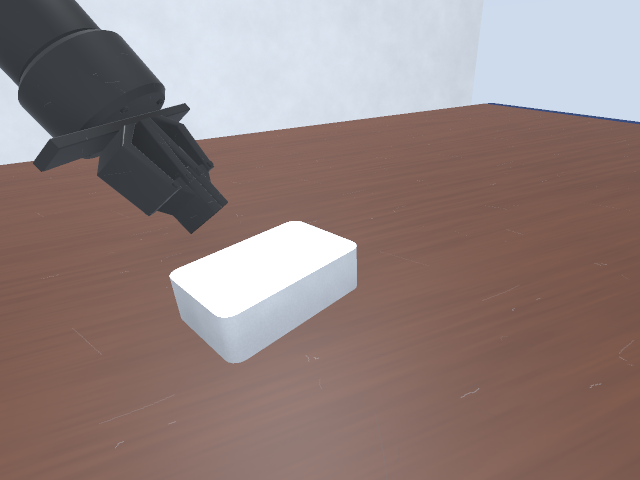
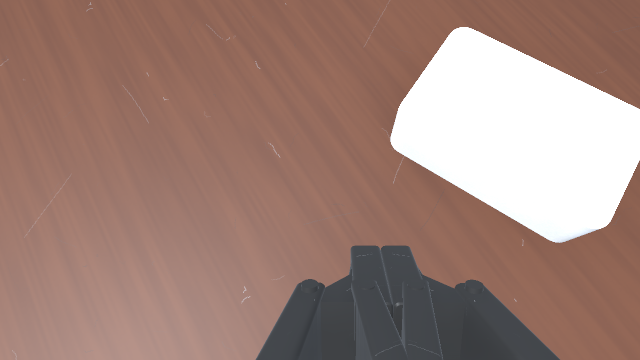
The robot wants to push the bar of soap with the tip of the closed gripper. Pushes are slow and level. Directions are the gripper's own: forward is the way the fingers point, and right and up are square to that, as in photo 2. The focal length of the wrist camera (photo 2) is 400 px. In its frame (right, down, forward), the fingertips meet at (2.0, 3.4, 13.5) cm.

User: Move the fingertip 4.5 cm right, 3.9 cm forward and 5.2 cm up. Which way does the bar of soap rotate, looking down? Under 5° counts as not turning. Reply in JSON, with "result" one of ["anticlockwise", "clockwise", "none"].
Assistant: {"result": "clockwise"}

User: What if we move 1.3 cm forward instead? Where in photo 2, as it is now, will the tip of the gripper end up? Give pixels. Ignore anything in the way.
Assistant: (375, 262)

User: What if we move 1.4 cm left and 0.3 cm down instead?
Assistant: (337, 289)
